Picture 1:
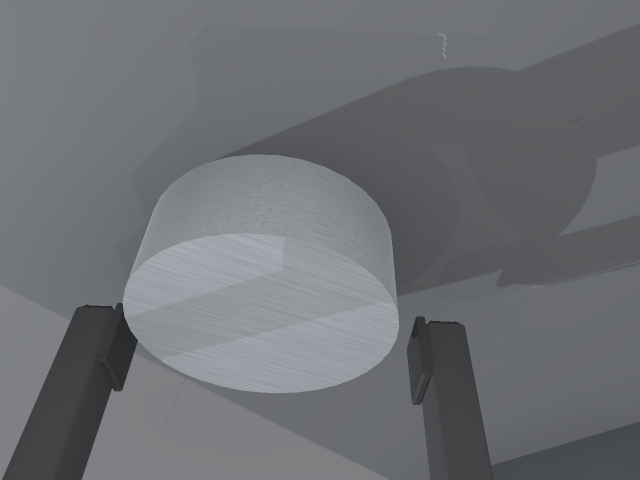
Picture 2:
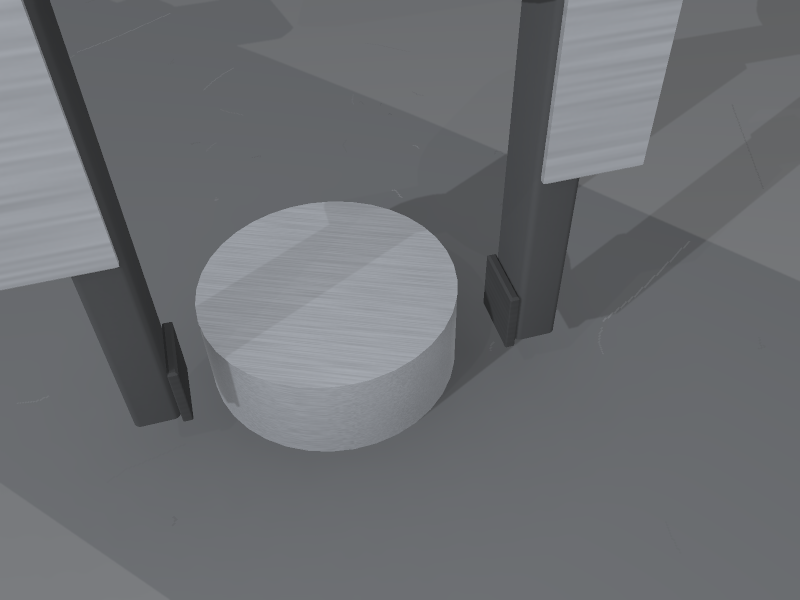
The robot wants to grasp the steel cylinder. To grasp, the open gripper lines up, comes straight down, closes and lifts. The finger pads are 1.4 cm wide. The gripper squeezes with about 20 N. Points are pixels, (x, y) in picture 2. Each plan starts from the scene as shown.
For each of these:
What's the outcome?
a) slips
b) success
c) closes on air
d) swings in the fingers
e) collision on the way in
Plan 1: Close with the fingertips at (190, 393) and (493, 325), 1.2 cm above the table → b
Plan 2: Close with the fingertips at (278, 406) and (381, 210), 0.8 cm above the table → e
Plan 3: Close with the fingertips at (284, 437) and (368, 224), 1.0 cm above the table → b
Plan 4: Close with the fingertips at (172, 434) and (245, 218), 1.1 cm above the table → a
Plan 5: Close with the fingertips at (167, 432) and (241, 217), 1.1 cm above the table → a
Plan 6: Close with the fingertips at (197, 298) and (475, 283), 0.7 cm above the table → b
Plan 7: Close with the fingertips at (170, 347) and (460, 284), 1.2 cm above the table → b
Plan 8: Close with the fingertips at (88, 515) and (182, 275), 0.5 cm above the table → c
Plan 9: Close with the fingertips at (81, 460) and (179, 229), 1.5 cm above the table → c
